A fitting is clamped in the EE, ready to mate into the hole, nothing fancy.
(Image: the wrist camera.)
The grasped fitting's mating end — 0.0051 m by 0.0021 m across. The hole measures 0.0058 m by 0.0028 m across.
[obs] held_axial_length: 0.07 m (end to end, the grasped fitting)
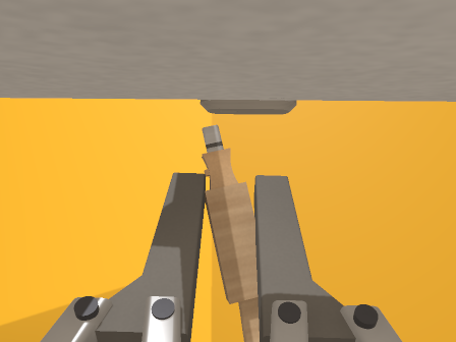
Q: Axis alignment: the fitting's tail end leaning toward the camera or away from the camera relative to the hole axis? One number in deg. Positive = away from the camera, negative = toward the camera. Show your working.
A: If it were straight, the fitting would be seen about 80° from end-on
It's seen about 76° from end-on
Its tail end leans 80 - 76 = 4° toward the camera, so its tip points away from the camera
=> -4

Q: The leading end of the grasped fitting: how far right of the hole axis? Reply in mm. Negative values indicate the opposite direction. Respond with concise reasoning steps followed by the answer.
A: Tip at (209, 126), hole at (228, 111)
Gap along the axis ≈ 5.0 mm
Pushed straight in, it lands at (210, 110)
Its miss has a component of 17.8 px left
Scale that way ≈ 3.31 px/mm
Offset = 17.8 / 3.31 = 5.4 mm
=> -5.4

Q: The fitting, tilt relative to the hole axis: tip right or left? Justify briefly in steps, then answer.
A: Tip at (209, 126)
50 mm back along its center line: (249, 297)
If it were straight, that would be at (204, 300)
The difference has a component of 43.8 px right
At about 3.57 px/mm, that's 43.8 / 3.57 = 12.3 mm
Its tail end leans asin(12.3 / 50) = 14° that way, so its tip points left
=> Left
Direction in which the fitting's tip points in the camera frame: [-0.23, -0.95, 0.20]
